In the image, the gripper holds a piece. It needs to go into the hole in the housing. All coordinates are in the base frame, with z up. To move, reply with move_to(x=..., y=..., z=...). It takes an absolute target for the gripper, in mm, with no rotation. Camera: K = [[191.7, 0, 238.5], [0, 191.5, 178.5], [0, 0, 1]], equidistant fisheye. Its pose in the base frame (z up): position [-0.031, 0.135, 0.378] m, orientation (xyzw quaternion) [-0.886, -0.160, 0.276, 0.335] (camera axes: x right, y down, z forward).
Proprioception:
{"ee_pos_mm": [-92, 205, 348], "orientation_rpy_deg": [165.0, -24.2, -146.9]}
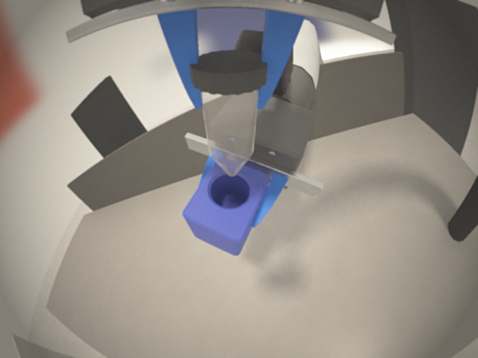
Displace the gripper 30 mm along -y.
move_to(x=-92, y=175, z=348)
